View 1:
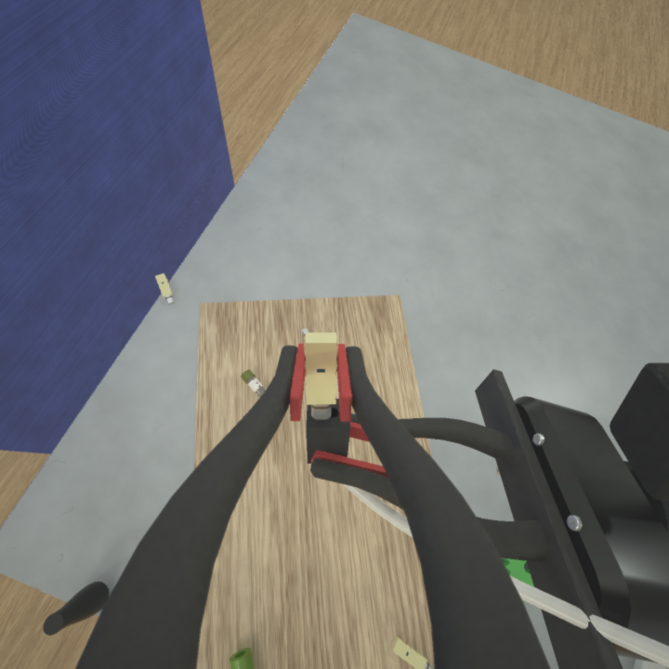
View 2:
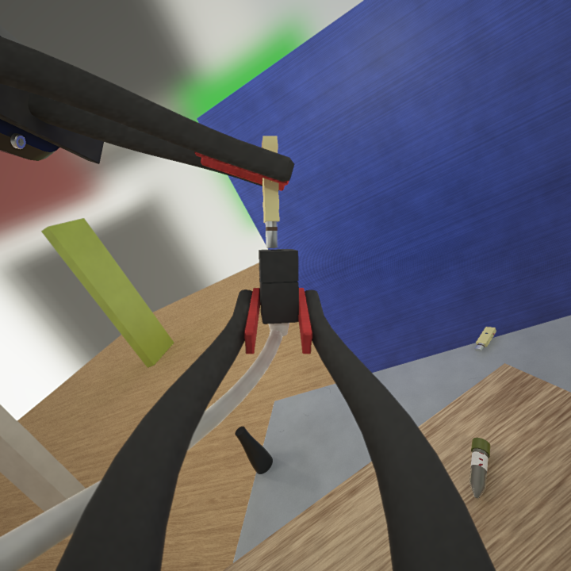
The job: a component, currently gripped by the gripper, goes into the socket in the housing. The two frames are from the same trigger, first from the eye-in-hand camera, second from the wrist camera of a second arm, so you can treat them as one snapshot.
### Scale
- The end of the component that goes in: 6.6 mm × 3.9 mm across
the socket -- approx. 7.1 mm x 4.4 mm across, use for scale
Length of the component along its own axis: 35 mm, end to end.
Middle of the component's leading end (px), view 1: (321, 414)
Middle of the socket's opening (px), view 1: (328, 412)
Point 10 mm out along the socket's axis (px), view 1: (328, 394)
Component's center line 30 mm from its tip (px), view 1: (321, 351)
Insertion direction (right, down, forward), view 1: [-0.03, 0.76, 0.65]
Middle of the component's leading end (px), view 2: (272, 247)
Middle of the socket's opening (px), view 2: (277, 250)
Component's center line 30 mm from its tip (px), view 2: (269, 157)
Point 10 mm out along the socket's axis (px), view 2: (276, 220)
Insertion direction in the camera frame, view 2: [0.02, 0.99, 0.16]
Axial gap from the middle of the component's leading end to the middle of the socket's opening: 0.7 mm
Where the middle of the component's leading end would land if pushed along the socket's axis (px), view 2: (272, 249)
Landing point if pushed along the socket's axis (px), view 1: (321, 416)
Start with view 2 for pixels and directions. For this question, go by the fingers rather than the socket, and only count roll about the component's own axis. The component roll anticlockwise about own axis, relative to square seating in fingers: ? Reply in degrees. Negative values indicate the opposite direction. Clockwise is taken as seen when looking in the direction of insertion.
0.6
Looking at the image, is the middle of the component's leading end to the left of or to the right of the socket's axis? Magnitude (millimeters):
Left, 1.7 mm
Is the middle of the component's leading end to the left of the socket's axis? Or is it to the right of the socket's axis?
Left
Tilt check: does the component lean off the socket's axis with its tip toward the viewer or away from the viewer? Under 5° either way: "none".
none
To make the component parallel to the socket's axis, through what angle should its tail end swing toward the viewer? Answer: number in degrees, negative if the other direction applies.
0.7
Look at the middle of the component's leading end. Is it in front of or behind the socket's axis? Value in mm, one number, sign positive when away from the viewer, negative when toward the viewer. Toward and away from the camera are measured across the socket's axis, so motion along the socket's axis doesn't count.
2.3
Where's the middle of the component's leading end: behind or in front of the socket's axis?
Behind
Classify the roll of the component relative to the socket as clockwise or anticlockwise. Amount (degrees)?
Anticlockwise, 0.6°
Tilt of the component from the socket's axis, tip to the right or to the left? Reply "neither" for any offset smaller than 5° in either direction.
neither
